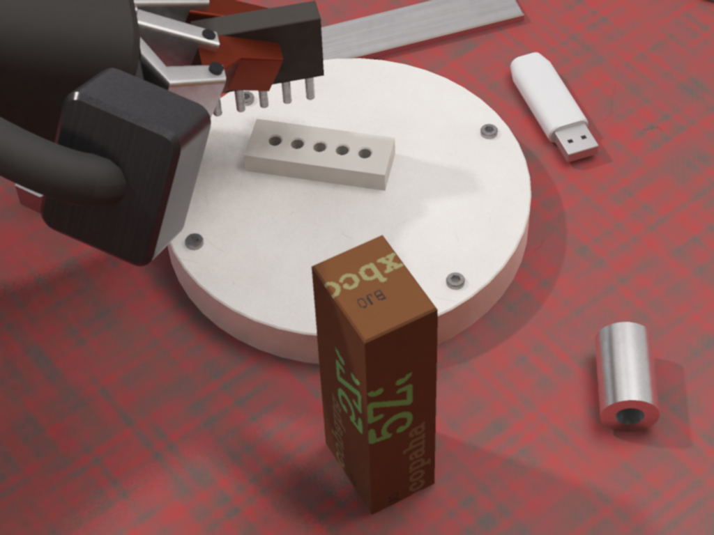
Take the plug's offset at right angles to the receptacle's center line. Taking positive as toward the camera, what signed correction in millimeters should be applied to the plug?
+4.3 mm
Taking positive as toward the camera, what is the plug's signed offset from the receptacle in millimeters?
-4.3 mm
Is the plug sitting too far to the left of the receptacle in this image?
Yes
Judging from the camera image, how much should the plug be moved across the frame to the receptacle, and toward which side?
17.6 mm toward the right
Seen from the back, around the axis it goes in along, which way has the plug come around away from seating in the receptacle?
Counterclockwise
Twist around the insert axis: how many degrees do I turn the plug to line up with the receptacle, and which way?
25°, clockwise
